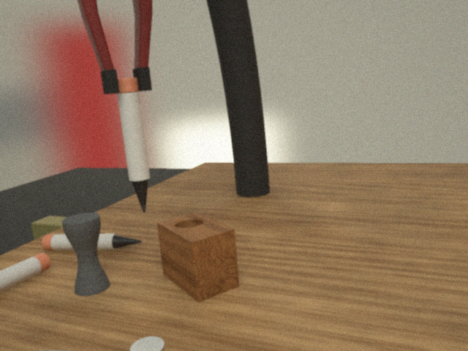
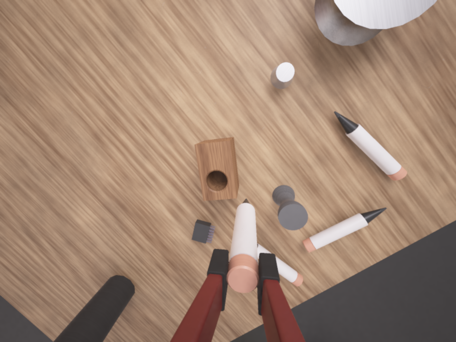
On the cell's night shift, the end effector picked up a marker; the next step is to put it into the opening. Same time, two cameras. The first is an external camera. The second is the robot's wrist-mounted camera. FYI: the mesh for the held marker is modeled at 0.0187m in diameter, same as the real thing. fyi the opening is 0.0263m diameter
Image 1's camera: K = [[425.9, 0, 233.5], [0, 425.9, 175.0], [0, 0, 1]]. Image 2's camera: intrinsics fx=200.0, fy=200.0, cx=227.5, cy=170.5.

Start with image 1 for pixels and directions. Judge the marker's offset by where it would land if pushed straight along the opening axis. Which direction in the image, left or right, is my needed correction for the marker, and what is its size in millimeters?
Right, 39.8 mm
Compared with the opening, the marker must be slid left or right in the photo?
Right
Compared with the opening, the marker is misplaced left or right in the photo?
Left
